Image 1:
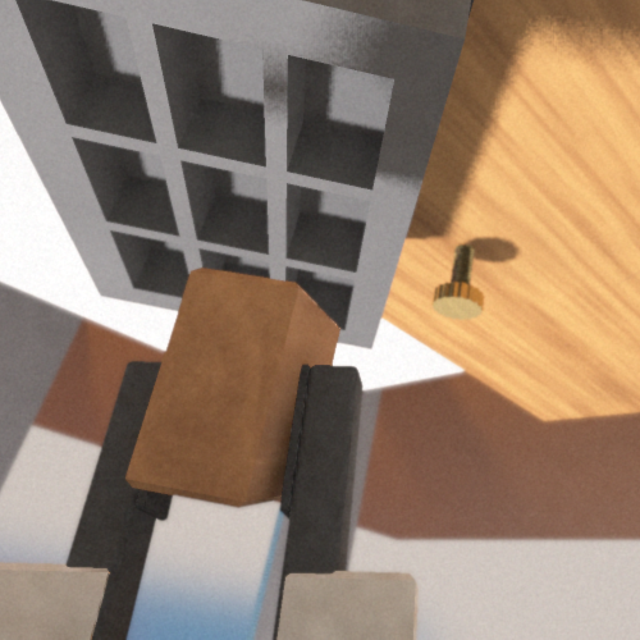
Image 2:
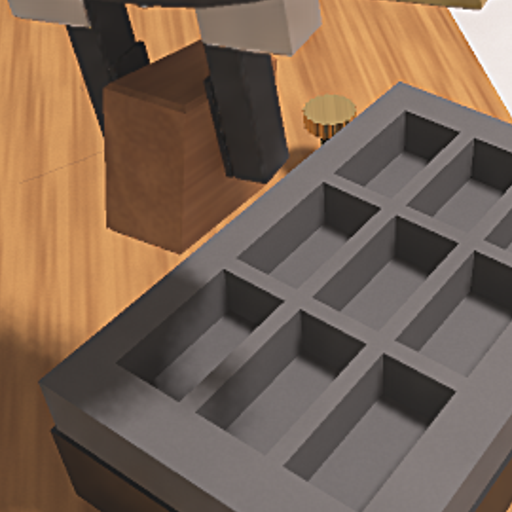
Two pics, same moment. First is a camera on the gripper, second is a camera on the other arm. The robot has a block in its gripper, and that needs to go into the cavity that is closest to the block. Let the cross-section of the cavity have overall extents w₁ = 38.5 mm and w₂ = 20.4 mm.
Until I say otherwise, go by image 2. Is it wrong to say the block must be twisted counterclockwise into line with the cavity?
Yes
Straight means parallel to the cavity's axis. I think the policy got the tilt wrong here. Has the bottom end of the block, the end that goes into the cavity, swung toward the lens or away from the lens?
toward
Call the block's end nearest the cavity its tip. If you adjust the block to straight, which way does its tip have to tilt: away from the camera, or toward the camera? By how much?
Away from the camera, 9 degrees
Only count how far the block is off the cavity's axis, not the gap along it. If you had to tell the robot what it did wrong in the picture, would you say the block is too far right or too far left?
I'd say it's too far right.
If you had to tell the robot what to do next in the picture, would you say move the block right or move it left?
I'd say move it left.
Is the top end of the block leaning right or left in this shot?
Right.
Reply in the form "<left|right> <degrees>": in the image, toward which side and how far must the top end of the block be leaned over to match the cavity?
left 11
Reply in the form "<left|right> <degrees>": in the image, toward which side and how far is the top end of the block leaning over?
right 11
